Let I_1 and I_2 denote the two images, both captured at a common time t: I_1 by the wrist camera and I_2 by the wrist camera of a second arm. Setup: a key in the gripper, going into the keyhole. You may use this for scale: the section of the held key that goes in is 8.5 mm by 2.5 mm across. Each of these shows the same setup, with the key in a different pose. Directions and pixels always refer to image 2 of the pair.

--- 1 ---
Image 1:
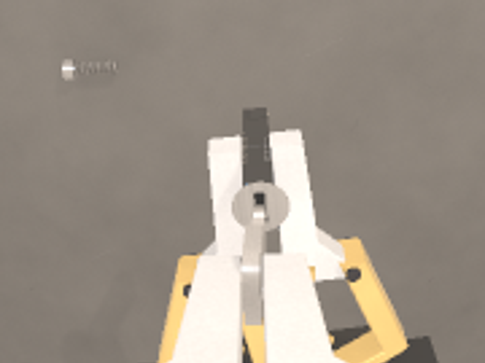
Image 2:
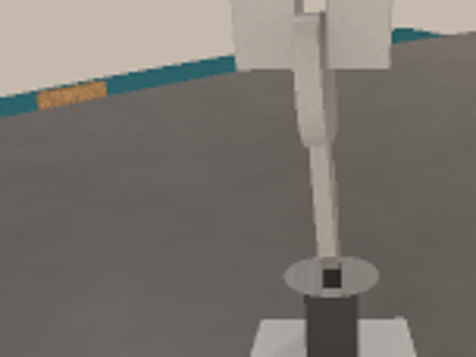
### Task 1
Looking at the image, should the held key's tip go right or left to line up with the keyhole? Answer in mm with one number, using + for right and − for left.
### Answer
0.0
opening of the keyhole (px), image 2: (331, 275)
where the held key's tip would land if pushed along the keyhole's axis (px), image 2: (331, 275)
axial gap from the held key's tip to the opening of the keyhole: 1.5 mm

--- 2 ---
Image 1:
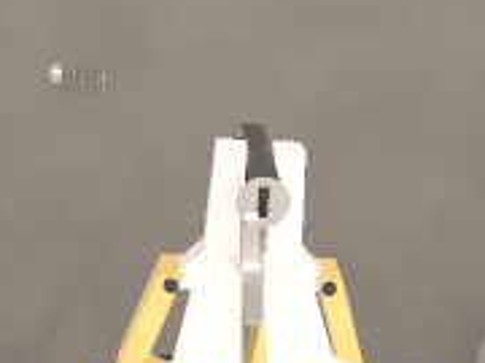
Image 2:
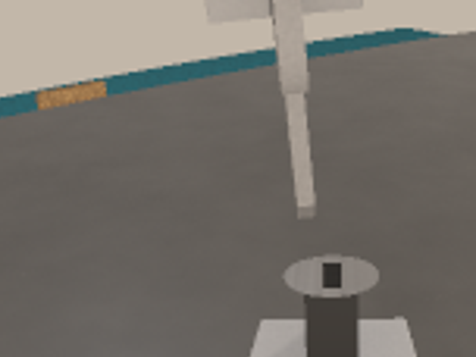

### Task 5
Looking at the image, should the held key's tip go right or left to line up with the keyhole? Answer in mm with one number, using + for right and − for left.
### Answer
3.6
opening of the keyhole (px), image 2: (331, 275)
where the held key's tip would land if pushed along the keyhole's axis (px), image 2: (307, 271)
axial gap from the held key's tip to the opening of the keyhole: 9.4 mm
